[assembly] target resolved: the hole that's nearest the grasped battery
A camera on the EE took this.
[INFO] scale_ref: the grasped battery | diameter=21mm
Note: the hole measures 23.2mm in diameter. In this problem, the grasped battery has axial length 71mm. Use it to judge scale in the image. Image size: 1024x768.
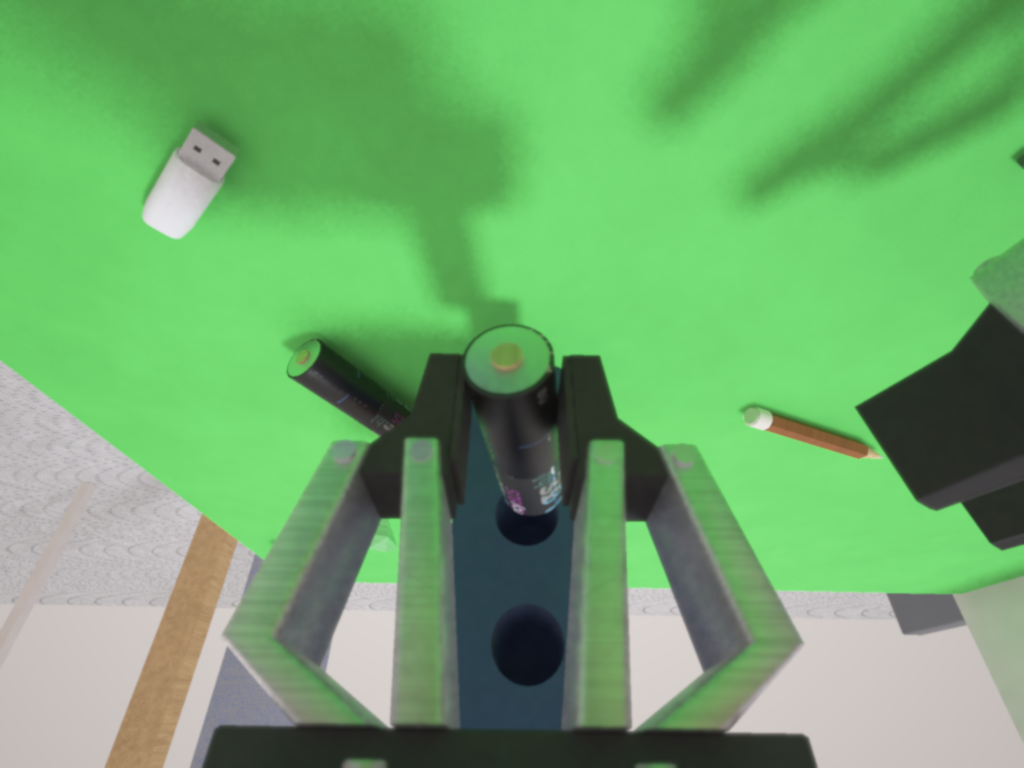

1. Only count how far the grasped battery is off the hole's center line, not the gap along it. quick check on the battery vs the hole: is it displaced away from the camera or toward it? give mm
away from the camera, 3 mm

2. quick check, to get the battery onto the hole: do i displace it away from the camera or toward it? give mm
toward the camera, 3 mm

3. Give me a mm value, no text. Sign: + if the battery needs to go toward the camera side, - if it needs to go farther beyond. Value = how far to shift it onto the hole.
3

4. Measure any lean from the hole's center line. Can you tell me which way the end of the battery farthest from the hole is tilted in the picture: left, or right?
Left

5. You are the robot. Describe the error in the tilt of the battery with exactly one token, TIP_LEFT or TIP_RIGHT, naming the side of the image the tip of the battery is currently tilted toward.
TIP_RIGHT

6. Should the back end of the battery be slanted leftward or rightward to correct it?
It should be slanted rightward.

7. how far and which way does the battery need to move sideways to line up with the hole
3 mm left
